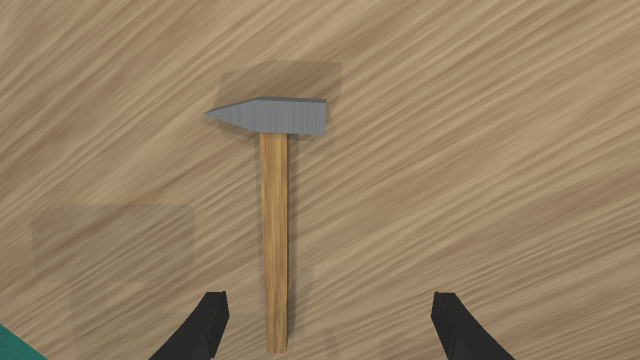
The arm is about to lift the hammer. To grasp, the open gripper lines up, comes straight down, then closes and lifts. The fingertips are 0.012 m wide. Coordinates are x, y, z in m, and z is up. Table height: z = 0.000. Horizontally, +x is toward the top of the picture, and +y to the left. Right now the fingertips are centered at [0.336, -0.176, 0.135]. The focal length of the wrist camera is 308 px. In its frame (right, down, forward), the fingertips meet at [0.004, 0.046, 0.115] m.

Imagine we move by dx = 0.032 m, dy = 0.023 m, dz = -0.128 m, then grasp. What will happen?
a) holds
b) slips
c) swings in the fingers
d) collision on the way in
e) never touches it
a

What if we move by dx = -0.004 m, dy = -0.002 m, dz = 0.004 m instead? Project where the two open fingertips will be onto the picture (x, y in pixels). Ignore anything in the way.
[231, 321] and [440, 322]

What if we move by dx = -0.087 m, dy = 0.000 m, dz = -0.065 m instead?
[270, 332] and [383, 333]

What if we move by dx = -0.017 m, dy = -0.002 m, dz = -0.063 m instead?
[266, 245] and [396, 245]

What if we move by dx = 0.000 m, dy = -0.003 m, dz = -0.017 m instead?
[245, 273] and [425, 274]
